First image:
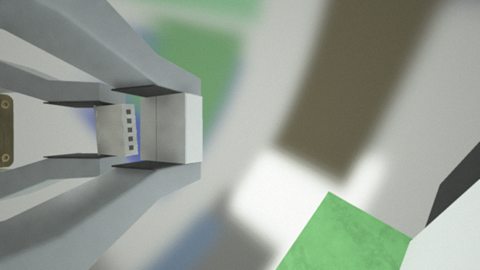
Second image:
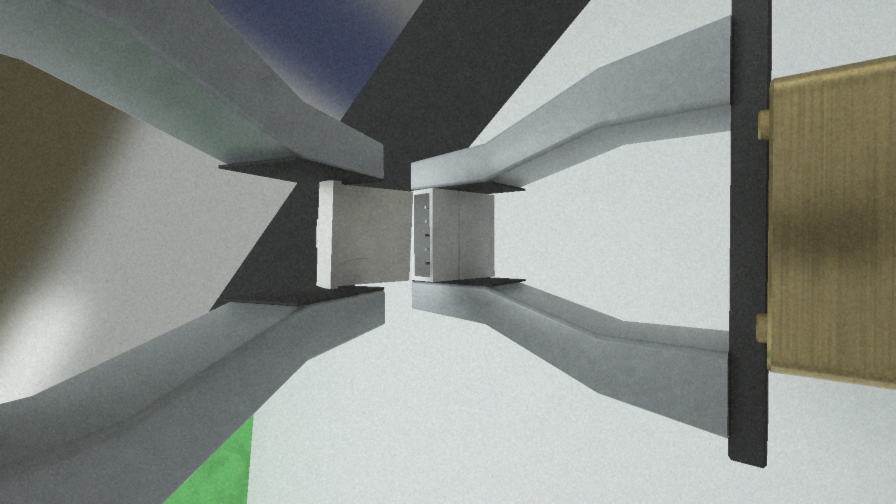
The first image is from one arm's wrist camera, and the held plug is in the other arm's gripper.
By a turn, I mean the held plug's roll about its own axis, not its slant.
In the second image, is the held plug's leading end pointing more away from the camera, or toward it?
Away

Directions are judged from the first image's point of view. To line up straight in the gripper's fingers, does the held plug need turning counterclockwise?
No

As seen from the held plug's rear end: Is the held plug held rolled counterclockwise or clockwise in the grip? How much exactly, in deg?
Clockwise, 5°

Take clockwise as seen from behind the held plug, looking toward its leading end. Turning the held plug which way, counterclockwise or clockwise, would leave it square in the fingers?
Counterclockwise

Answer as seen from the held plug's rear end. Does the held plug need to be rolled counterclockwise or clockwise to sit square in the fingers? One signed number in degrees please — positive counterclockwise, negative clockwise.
5
